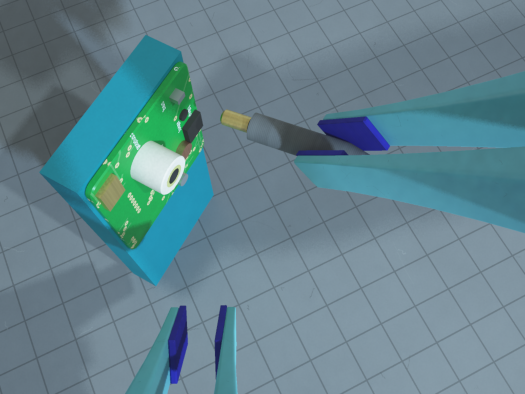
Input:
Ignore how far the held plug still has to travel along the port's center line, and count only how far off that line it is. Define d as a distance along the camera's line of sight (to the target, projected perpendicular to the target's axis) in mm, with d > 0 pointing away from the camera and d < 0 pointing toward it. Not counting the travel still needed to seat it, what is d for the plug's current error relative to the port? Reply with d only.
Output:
8.6
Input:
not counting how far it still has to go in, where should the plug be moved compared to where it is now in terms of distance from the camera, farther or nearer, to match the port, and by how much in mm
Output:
nearer, 8.6 mm
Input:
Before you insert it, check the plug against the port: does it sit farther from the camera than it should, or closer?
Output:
Farther
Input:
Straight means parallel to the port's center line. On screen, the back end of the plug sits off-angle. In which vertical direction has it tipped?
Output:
Up
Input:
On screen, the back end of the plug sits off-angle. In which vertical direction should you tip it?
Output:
Down
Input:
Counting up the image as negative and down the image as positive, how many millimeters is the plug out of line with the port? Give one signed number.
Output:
-25.1 mm
